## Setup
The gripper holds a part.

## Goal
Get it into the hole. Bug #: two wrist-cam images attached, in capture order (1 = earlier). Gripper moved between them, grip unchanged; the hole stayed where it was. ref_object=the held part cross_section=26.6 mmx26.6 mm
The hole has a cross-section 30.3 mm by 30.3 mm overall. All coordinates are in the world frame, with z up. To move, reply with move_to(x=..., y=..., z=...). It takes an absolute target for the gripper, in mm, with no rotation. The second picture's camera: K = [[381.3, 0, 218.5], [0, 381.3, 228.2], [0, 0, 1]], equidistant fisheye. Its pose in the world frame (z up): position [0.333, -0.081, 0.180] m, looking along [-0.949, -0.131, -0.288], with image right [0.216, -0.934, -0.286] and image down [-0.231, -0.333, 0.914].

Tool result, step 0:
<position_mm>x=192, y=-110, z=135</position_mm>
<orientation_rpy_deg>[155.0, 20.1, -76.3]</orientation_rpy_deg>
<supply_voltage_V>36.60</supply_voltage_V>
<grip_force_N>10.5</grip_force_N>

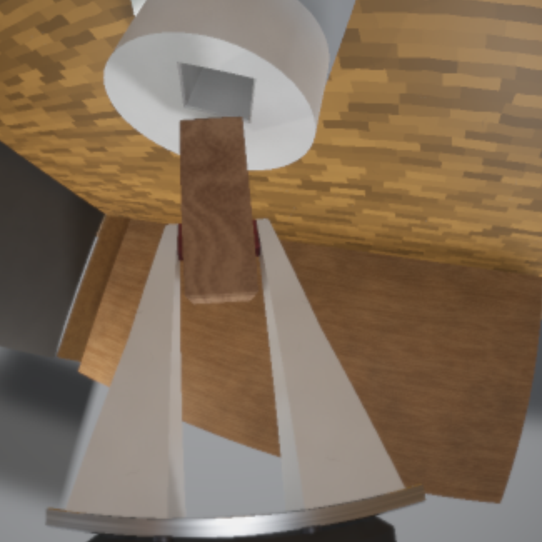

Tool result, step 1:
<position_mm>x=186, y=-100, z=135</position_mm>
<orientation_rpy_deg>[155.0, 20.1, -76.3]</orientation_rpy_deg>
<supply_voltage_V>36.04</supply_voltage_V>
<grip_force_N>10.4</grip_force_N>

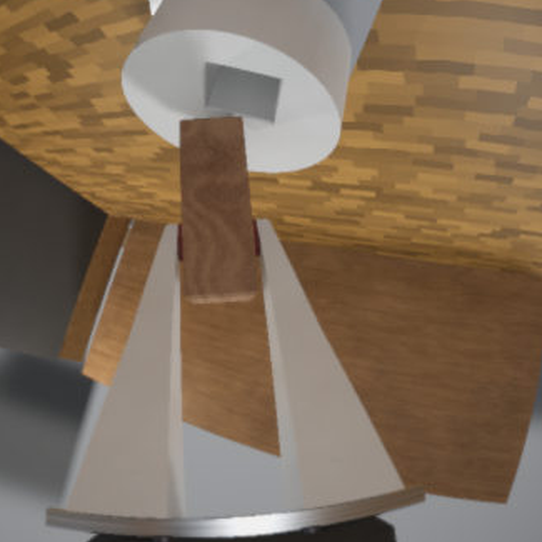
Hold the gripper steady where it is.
move_to(x=186, y=-100, z=135)

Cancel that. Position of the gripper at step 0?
x=192, y=-110, z=135
